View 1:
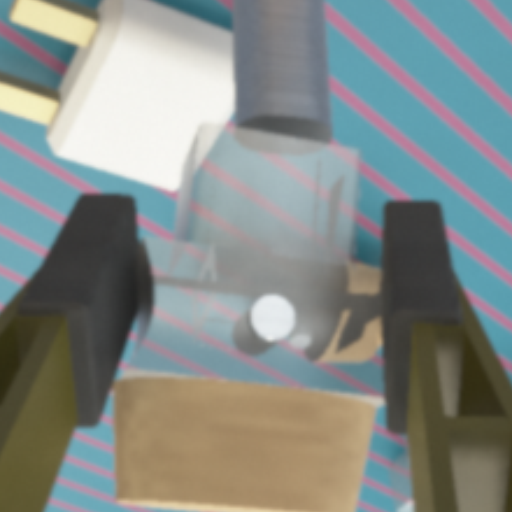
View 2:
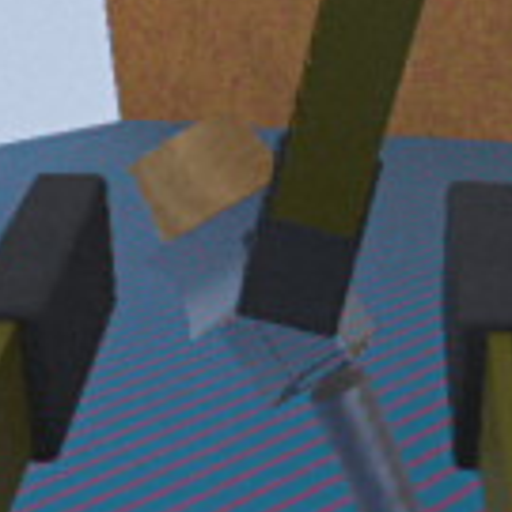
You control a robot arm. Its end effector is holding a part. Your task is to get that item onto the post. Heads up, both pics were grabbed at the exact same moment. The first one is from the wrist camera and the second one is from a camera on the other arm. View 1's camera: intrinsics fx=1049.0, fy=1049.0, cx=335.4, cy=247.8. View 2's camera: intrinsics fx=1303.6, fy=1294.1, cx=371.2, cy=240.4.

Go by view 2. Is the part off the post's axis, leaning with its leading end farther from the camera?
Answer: No
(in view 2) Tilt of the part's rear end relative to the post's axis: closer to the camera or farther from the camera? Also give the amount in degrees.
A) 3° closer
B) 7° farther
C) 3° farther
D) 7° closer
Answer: B
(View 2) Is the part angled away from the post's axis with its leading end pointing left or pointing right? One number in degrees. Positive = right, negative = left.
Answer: +9
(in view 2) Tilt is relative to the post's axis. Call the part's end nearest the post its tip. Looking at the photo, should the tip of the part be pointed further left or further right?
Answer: It should be pointed further left.
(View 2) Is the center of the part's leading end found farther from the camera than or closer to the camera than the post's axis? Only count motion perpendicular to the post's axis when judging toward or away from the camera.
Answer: Farther
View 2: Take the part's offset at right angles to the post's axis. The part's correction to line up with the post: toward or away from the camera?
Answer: Toward
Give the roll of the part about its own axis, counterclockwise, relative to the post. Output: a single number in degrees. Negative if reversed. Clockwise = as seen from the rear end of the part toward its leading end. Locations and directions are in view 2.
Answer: -2
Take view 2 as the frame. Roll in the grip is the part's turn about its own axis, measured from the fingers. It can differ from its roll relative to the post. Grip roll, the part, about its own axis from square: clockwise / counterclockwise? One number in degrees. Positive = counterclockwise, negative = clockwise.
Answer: -16
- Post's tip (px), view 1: (283, 135)
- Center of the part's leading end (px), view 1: (269, 157)
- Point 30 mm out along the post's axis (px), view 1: (291, 340)
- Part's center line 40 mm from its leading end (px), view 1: (242, 452)
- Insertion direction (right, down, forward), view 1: [-0.05, -0.90, 0.43]
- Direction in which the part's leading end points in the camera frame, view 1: [0.07, -0.95, 0.29]
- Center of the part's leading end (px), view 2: (324, 369)
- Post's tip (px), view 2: (336, 384)
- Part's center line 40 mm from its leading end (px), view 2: (204, 173)
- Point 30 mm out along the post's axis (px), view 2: (271, 226)
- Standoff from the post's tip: 3 mm
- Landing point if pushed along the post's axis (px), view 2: (330, 383)
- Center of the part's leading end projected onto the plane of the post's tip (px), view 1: (268, 140)
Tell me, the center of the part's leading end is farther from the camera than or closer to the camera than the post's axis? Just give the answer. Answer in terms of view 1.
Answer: Farther
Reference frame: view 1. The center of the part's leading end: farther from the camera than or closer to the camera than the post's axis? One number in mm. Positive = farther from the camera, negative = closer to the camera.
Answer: +1
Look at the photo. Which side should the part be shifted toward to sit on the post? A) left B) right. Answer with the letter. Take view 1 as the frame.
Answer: B
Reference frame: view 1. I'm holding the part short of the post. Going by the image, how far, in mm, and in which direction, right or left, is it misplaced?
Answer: 2 mm, left
